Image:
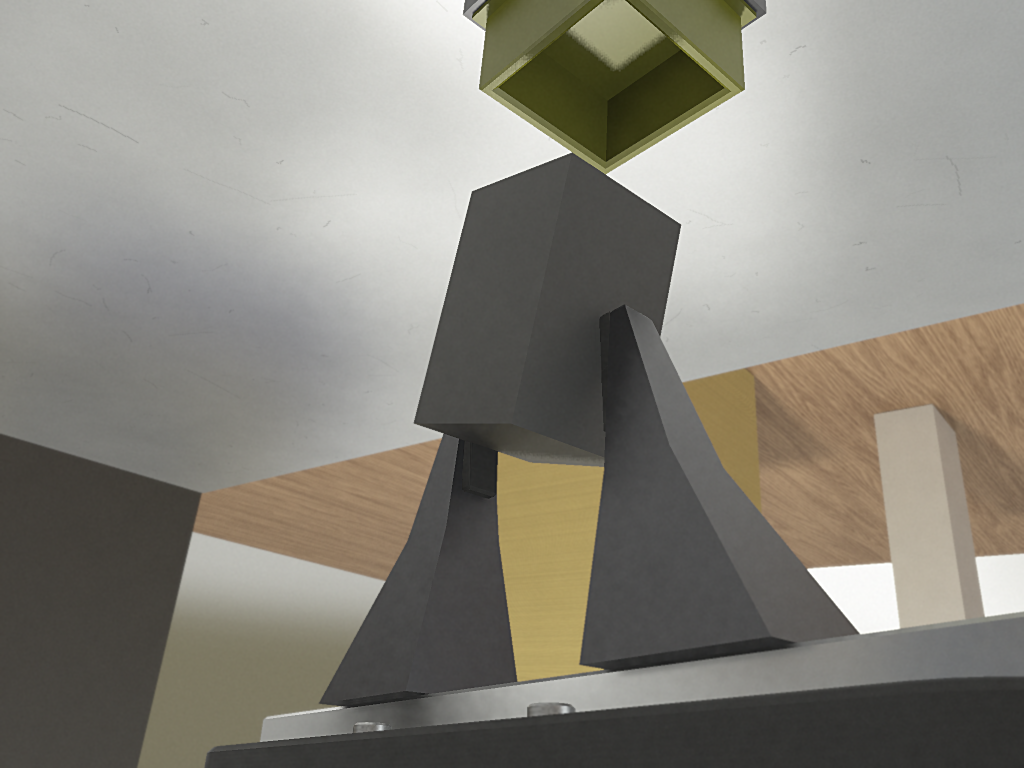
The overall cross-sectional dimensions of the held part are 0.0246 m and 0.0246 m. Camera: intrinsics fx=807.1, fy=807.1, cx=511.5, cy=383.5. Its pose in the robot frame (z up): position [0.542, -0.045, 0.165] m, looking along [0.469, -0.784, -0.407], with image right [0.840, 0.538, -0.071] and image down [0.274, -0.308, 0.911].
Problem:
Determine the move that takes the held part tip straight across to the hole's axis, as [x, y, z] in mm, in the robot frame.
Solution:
[4.4, 2.8, 0.0]
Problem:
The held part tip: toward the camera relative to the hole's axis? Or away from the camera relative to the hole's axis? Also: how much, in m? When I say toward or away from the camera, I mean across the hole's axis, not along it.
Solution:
0.000 m
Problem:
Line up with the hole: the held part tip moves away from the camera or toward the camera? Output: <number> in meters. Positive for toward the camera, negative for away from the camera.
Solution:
0.000
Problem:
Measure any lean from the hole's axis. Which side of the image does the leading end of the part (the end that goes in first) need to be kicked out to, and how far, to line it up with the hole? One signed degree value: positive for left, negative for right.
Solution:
9.2°
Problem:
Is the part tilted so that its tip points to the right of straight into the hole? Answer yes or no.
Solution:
yes
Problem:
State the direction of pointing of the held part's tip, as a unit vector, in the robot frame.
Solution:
[0.02, 0.24, -0.97]
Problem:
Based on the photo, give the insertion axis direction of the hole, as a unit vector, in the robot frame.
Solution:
[0.00, 0.00, -1.00]
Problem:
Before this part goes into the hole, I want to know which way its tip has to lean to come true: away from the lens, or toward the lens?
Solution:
Away from the lens
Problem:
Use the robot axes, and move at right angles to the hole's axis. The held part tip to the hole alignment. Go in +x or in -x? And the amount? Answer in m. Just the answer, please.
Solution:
+x, 0.004 m
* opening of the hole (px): (609,91)
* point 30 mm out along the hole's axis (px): (605,233)
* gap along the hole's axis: 0.025 m
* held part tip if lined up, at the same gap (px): (606,209)
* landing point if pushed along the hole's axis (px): (580,89)
